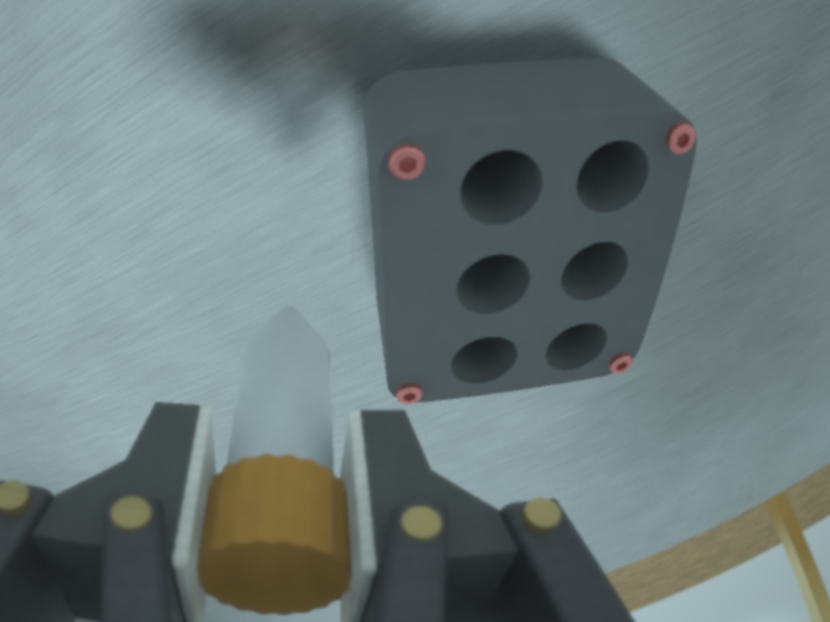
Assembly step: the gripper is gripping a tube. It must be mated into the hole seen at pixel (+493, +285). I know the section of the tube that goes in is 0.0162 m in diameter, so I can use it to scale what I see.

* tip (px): (289, 314)
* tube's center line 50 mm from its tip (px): (277, 509)
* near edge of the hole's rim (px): (492, 255)
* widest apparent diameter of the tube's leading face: 19 px
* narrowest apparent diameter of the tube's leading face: 16 px
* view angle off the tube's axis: 34°
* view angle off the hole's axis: 44°
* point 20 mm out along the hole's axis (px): (517, 351)
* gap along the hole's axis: 5.2 mm
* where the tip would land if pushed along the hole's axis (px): (289, 297)

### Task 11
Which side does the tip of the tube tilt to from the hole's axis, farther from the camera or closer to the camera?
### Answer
farther
